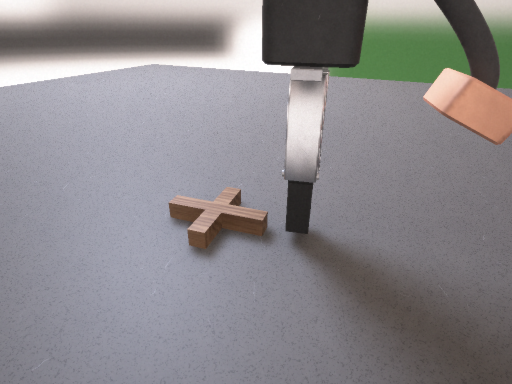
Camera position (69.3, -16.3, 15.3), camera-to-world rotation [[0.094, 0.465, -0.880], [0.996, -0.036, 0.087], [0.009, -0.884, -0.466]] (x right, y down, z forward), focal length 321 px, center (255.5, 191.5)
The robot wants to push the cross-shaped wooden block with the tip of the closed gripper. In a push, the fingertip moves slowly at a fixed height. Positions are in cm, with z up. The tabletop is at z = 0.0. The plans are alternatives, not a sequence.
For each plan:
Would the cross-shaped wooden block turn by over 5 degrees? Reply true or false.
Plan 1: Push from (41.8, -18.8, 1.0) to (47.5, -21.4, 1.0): true
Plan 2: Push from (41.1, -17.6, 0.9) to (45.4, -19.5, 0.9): true
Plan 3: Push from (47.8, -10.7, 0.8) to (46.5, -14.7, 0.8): false
